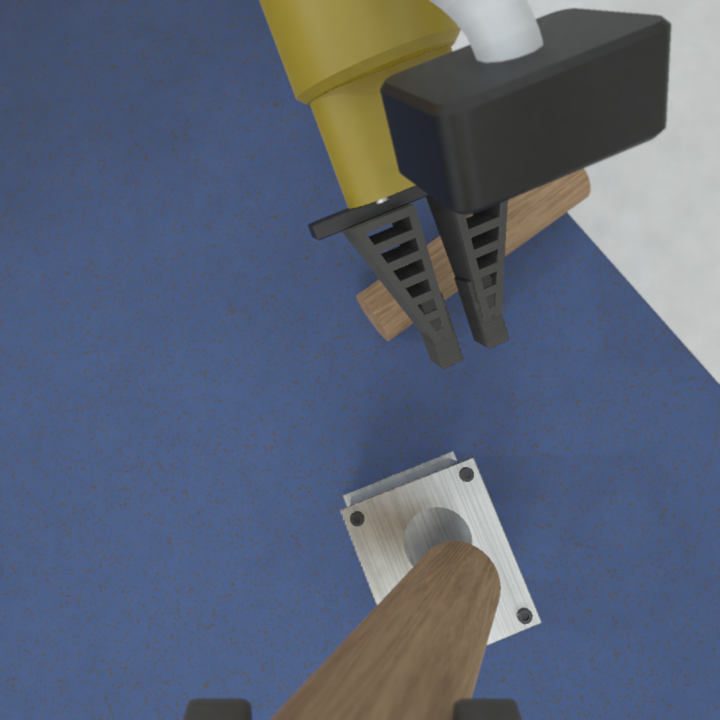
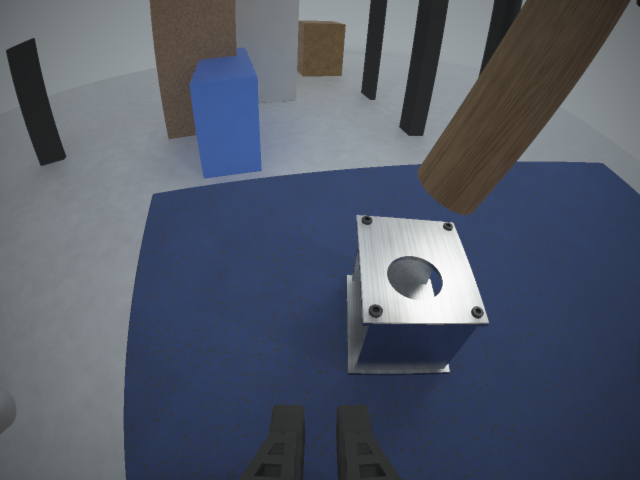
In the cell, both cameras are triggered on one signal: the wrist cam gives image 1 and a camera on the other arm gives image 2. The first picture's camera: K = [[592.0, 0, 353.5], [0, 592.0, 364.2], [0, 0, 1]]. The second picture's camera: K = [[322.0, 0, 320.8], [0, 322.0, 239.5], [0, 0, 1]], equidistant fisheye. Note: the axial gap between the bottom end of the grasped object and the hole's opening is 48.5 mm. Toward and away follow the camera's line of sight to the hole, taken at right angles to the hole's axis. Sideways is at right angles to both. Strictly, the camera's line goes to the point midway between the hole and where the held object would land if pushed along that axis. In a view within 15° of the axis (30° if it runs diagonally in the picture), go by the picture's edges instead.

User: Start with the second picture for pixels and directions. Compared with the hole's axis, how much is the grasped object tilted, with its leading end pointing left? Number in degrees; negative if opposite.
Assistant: 18

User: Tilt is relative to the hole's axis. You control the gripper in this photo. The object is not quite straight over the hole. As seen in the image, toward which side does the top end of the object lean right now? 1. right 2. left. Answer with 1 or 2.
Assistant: 1

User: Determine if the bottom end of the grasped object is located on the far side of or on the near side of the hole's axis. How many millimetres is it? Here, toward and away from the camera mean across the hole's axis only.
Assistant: Far side, 4.0 mm
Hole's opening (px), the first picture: (437, 542)
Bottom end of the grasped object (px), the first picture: (457, 583)
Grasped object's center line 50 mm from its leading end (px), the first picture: (427, 636)
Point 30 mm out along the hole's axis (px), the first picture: (449, 558)
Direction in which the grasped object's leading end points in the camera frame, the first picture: [0.31, 0.09, 0.95]
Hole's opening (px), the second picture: (415, 276)
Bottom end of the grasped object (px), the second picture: (447, 188)
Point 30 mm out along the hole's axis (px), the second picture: (433, 229)
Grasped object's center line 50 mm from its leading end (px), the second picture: (523, 85)
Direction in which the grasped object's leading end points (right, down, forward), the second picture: [-0.33, 0.61, 0.72]
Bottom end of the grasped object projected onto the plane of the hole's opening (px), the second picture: (417, 271)
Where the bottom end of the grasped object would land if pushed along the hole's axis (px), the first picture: (437, 552)
